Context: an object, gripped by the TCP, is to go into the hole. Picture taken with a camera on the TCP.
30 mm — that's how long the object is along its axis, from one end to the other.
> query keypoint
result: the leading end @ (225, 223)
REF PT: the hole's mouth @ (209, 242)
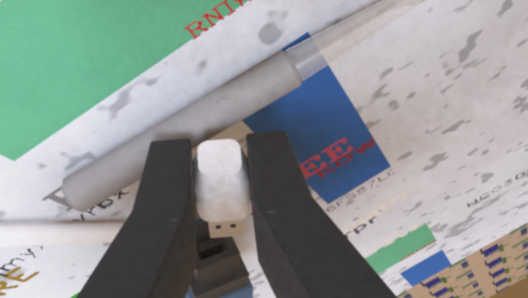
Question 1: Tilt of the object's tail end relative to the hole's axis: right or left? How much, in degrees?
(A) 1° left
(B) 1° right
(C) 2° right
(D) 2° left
D

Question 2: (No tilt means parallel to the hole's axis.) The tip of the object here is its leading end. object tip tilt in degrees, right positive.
2
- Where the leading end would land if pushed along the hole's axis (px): (226, 250)
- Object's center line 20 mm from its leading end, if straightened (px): (224, 186)

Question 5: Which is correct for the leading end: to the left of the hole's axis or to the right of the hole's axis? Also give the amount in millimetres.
Right, 4.4 mm

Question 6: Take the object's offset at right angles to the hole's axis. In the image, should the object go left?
Yes

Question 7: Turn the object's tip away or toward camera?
away

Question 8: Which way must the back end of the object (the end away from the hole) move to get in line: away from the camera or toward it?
Toward it

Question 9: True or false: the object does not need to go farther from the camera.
False

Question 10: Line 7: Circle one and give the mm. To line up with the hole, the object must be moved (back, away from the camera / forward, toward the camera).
Back, away from the camera, 2.4 mm

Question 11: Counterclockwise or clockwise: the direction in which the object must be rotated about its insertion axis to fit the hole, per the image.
counterclockwise

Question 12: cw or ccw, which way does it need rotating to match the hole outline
ccw
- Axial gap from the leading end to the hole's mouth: 16.5 mm
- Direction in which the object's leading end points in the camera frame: [0.06, 0.55, 0.83]
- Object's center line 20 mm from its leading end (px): (221, 182)
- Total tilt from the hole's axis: 3°
